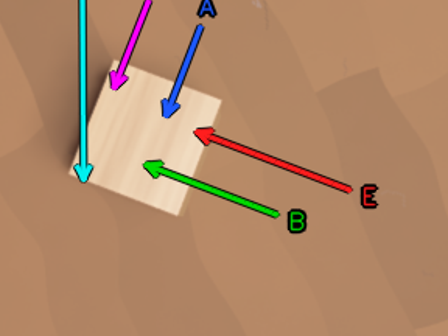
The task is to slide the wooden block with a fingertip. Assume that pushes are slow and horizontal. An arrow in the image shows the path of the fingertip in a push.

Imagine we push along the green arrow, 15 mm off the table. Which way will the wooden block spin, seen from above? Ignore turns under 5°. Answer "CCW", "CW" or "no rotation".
CW
